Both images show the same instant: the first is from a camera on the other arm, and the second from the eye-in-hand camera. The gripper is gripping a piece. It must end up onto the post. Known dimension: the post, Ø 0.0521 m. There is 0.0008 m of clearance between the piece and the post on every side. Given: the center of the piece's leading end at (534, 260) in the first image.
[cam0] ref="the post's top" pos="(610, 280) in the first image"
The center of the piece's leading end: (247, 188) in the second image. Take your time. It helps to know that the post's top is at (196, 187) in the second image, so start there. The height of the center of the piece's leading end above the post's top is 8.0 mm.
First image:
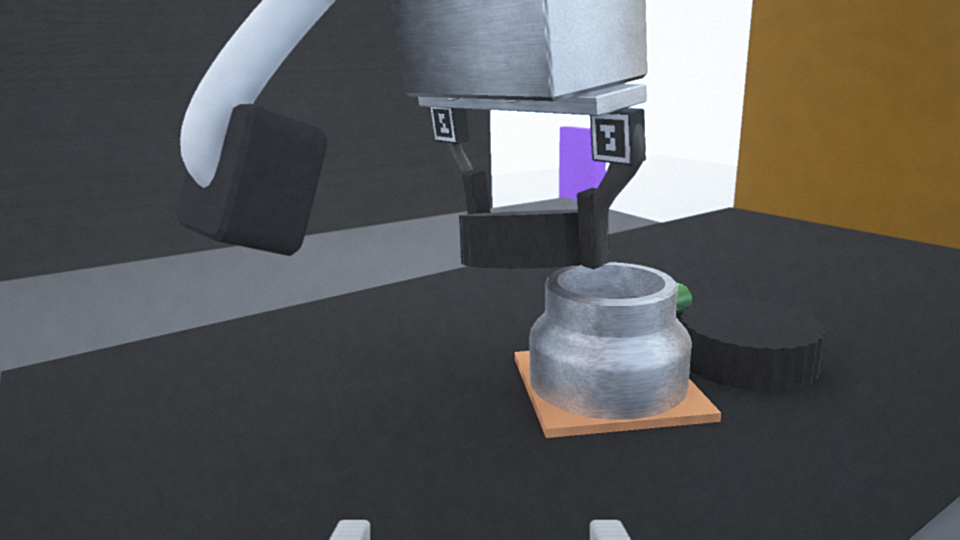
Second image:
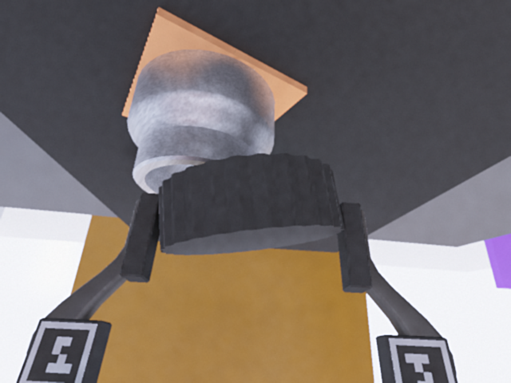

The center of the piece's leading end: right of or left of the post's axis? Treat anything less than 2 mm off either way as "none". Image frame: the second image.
Right

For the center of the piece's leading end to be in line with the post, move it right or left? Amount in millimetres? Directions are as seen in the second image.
Left, 19.3 mm

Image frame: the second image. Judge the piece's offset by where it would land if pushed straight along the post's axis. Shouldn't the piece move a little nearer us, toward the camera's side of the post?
No

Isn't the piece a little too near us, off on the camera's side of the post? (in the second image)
Yes

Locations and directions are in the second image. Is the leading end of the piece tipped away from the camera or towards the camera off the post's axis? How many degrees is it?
Towards, 5.3°

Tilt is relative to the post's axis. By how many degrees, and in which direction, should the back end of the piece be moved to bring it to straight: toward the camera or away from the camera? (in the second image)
5.3°, toward the camera
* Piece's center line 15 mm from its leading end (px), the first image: (533, 223)
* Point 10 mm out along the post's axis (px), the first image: (611, 256)
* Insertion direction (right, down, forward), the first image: [0.03, 0.95, 0.30]
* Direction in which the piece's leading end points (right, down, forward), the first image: [0.04, 0.99, 0.11]
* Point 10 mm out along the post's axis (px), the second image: (193, 209)
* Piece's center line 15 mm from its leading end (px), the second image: (251, 230)
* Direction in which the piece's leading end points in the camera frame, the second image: [-0.12, -0.95, 0.28]
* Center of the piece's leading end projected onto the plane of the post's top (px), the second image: (248, 167)
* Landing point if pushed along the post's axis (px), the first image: (534, 279)
